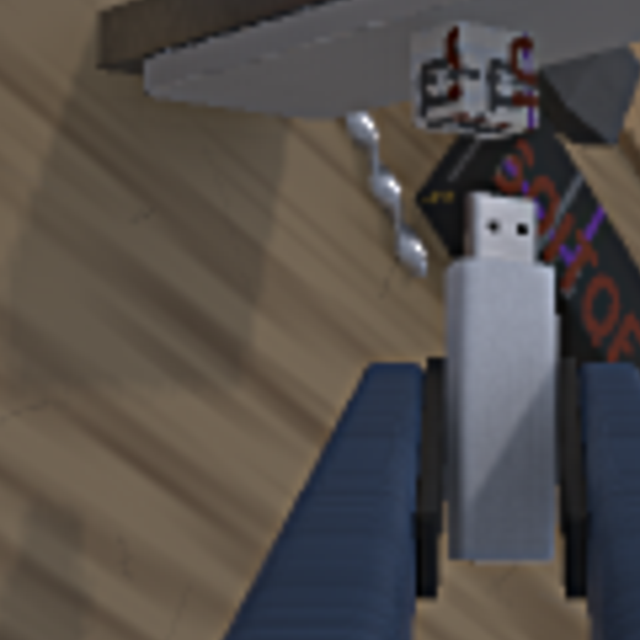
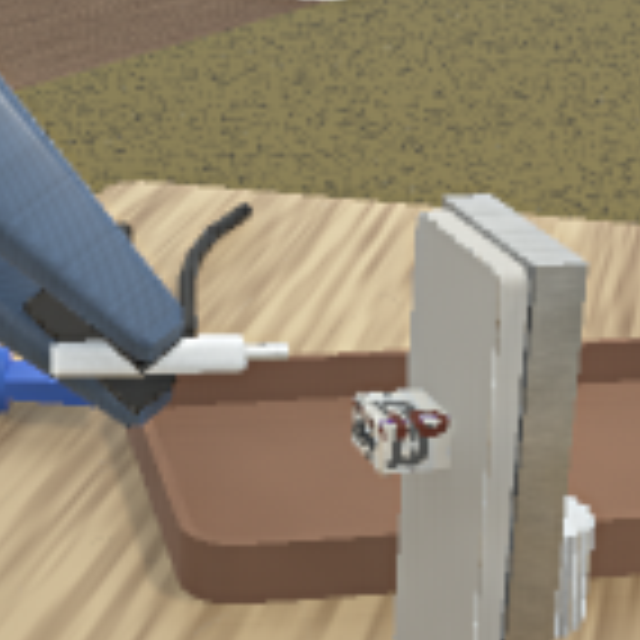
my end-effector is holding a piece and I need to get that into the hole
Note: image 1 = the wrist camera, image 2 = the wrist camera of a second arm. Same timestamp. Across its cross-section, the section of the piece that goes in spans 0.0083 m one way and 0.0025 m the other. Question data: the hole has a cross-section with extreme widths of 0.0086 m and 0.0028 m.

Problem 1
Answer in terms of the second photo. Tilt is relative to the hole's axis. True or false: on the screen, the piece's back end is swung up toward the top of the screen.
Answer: True

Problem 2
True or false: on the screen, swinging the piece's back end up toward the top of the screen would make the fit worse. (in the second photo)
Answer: True

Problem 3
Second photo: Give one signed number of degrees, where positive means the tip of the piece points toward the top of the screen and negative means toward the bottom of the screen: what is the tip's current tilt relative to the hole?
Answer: -2.5

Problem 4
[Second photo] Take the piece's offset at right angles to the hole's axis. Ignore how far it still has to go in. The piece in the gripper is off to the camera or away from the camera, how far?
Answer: Away from the camera, 5 mm.

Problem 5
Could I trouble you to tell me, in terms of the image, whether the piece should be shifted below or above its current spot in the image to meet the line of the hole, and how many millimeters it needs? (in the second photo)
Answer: Below, 14 mm

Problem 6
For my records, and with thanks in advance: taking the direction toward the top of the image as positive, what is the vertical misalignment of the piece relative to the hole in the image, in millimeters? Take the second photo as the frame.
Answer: +14 mm

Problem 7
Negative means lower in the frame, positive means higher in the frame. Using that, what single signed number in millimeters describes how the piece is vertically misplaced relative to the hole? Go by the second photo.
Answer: +14 mm

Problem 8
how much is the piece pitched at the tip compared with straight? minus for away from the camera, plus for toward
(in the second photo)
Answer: +5.9°

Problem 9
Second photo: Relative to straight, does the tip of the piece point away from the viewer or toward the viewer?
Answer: toward
